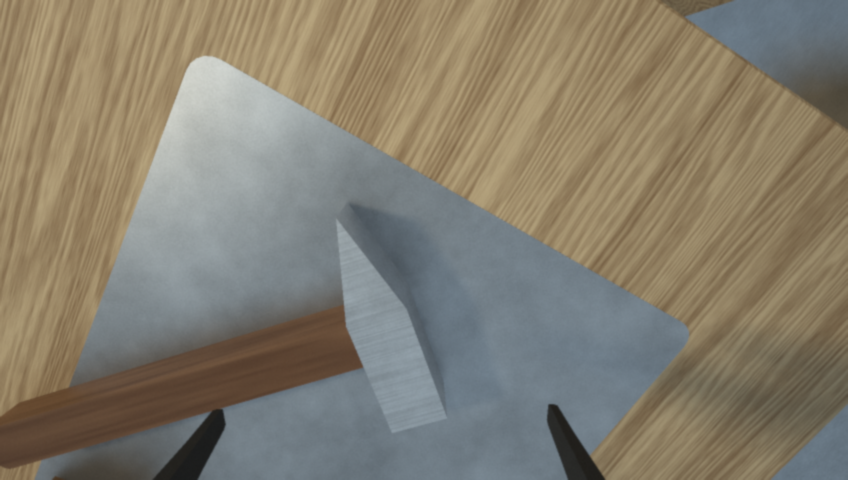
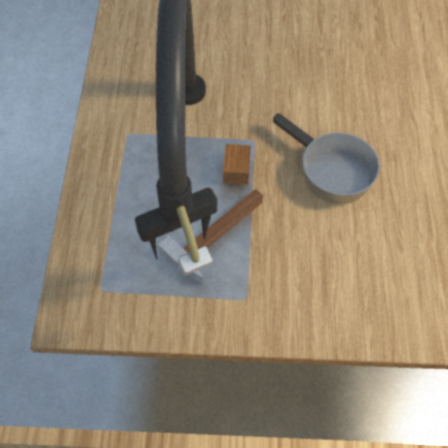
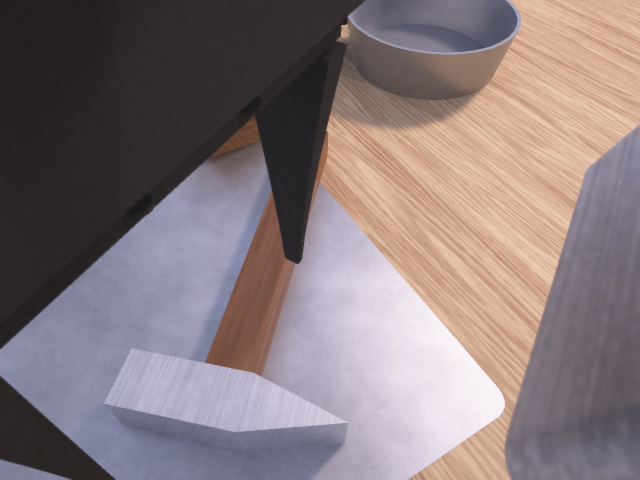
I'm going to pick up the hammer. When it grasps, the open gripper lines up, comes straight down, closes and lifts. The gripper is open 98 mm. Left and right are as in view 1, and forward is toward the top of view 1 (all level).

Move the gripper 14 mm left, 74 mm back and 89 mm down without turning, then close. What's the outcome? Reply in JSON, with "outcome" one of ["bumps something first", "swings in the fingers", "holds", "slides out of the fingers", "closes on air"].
{"outcome": "slides out of the fingers"}
